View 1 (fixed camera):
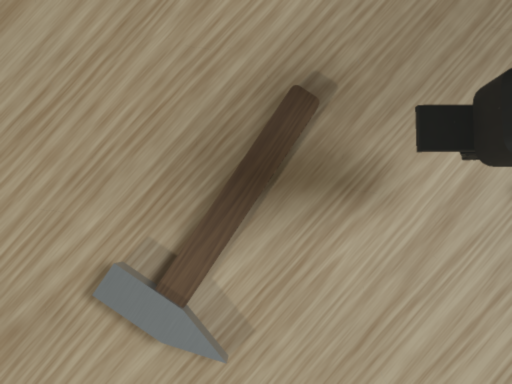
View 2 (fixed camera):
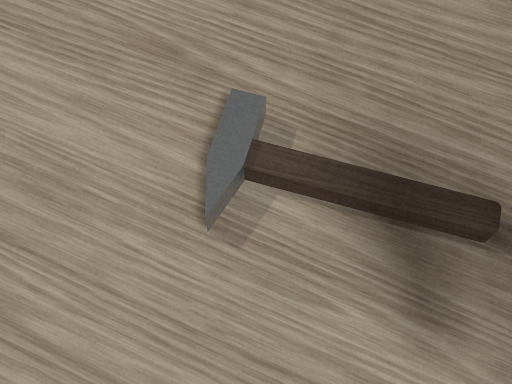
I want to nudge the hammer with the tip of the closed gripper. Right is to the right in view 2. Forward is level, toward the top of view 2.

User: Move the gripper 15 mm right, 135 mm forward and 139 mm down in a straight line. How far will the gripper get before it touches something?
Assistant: About 126 mm
